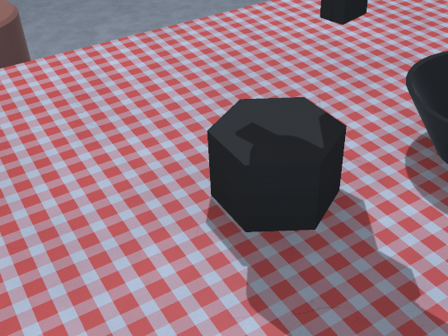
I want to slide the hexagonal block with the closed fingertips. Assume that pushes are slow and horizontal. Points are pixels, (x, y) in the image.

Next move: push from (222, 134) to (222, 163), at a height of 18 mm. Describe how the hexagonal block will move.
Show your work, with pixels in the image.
In the image, it goes mostly down.
The center of mass is at (276, 161). Projected to the push's height, it's at (276, 166).
The push's line passes left of the center of mass.
Pushing down, left of the center of mass, turns it counterclockwise.
Answer: It slides, and turns counterclockwise by about 20° (seen from above).
